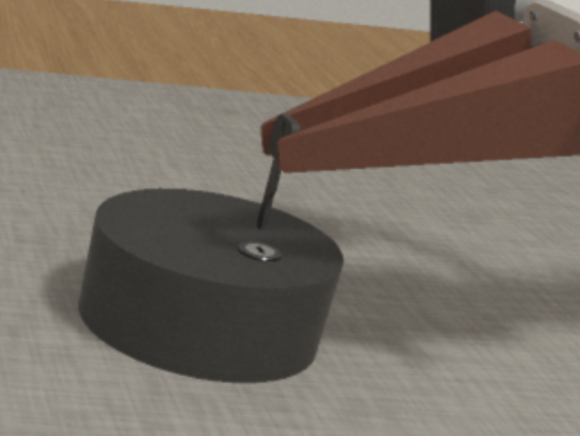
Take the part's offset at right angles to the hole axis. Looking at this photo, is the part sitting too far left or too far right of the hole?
It's sitting too far left.
